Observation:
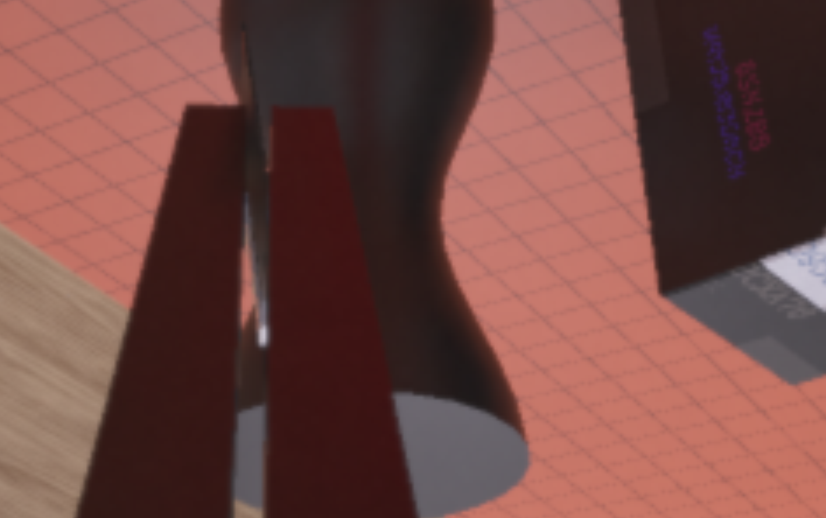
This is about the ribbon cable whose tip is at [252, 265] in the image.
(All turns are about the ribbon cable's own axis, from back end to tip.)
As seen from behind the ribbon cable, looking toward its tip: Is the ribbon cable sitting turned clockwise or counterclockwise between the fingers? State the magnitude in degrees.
9 degrees counterclockwise
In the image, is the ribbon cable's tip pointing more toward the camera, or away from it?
away
